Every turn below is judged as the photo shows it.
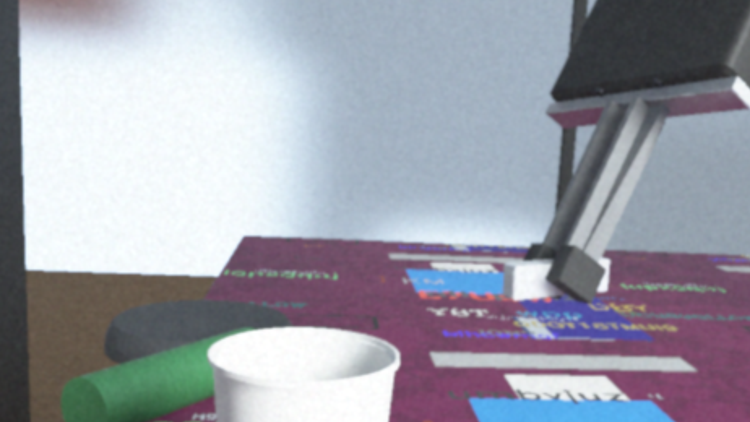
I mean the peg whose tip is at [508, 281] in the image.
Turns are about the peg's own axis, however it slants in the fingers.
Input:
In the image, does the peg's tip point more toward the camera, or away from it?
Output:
toward
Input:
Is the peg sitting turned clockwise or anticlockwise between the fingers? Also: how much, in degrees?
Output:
clockwise, 7°
